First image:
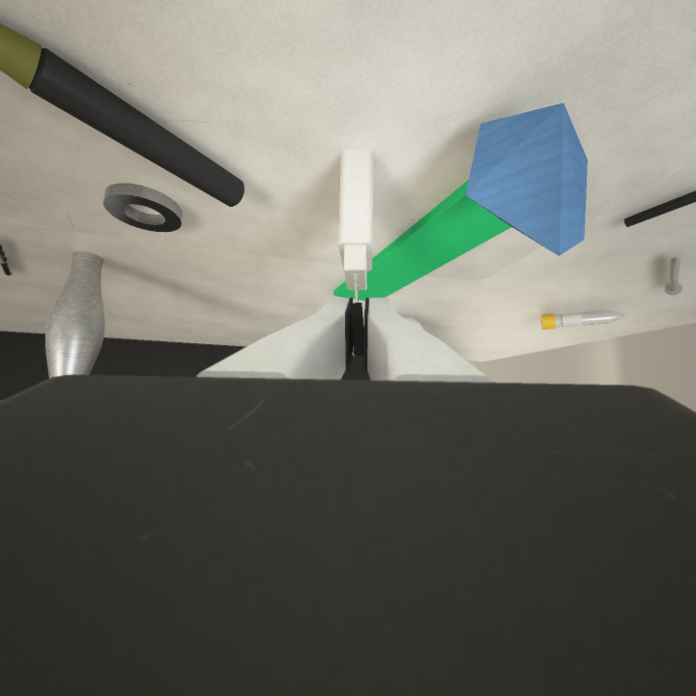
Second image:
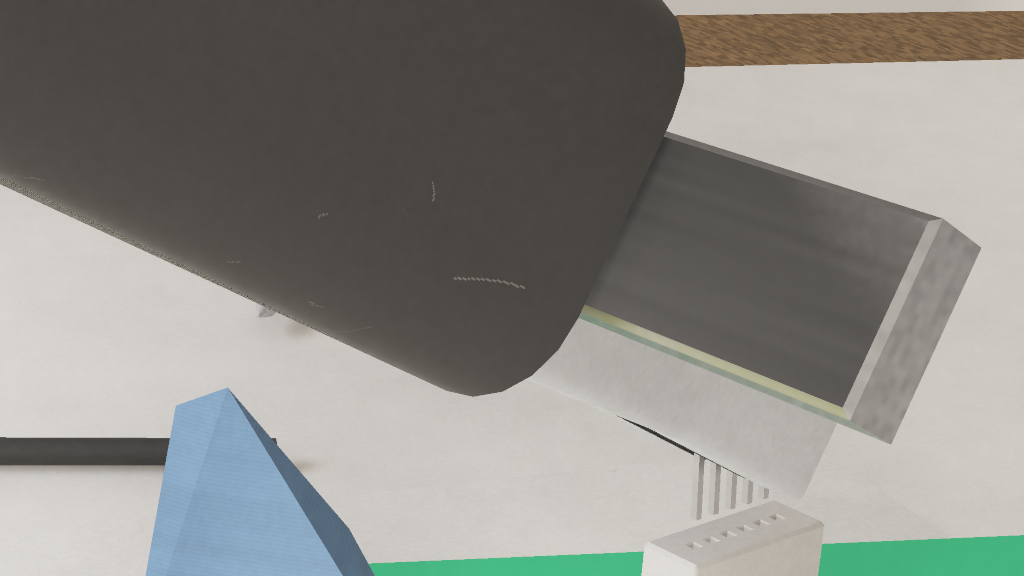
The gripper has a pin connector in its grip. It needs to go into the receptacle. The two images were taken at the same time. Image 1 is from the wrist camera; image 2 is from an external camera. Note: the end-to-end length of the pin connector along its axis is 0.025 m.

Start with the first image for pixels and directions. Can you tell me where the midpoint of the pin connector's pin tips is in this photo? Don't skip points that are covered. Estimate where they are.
(356, 288)
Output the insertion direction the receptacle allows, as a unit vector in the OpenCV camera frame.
[0.02, -0.99, 0.17]
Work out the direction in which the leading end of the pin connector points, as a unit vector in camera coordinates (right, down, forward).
[-0.05, -0.98, 0.16]
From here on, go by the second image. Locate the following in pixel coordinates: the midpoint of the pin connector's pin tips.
(738, 505)
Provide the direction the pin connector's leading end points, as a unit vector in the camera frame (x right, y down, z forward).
[-0.03, 0.97, 0.25]
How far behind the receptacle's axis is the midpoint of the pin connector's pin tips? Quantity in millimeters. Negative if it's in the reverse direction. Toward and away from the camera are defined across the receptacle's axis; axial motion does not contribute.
0
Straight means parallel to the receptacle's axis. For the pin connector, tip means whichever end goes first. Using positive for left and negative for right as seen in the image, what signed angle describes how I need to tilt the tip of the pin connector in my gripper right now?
3.1°
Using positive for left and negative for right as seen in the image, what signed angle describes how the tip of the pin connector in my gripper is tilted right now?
-3.1°
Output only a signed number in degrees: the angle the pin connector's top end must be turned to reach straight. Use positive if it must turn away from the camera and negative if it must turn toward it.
-3.2
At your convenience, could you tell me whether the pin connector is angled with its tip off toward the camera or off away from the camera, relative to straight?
Toward
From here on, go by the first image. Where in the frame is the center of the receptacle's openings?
(356, 281)
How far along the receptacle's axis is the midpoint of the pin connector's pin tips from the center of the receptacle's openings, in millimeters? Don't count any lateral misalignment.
3 mm
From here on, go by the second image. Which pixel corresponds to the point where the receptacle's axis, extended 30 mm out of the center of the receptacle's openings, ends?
(768, 250)
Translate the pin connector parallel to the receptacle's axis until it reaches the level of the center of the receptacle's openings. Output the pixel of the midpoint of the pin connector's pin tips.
(735, 530)
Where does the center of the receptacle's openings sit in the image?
(736, 531)
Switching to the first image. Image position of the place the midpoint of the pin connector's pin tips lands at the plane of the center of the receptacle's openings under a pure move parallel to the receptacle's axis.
(356, 281)
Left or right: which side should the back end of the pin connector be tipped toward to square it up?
Left
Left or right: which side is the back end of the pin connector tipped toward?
Right
